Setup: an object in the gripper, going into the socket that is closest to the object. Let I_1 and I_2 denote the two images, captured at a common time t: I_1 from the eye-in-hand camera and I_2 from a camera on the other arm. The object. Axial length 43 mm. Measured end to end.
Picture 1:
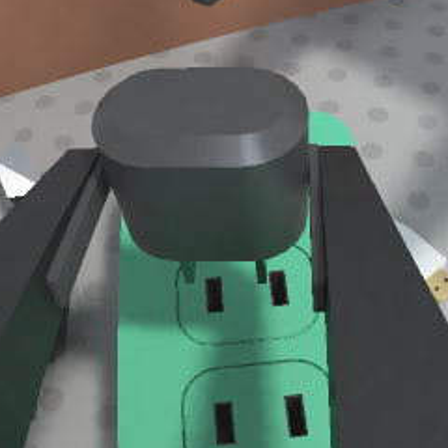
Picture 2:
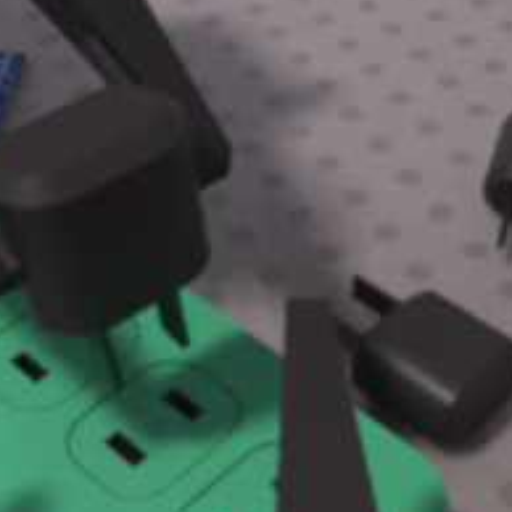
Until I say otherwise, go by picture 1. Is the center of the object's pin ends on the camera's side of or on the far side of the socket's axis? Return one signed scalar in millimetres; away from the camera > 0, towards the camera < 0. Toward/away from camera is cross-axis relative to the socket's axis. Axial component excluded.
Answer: -2
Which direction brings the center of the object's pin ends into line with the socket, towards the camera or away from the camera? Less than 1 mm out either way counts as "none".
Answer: away
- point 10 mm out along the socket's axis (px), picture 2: (145, 388)
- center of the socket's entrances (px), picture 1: (246, 291)
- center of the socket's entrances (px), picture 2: (154, 426)
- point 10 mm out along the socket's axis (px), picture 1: (242, 264)
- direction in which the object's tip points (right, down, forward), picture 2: [0.06, 0.64, 0.76]
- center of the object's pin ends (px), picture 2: (144, 357)
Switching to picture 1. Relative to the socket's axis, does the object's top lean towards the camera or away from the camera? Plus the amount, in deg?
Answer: towards, 2 degrees
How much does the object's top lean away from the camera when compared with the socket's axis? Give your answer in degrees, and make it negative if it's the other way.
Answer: -2
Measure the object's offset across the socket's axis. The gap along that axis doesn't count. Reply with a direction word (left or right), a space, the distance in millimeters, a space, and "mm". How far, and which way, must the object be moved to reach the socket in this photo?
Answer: right 3 mm
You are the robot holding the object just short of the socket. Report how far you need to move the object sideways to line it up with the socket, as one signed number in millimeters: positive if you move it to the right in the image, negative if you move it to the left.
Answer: +3 mm
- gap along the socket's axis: 13 mm
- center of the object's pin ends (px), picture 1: (226, 269)
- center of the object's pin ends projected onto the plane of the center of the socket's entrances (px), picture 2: (156, 408)
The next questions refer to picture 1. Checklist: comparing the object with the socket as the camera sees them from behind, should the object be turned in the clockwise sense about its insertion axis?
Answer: No
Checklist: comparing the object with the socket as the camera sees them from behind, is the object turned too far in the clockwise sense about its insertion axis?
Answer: Yes
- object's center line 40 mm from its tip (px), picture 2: (85, 149)
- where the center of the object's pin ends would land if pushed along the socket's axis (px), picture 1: (233, 304)
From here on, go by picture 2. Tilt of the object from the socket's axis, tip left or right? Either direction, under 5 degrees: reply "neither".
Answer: neither
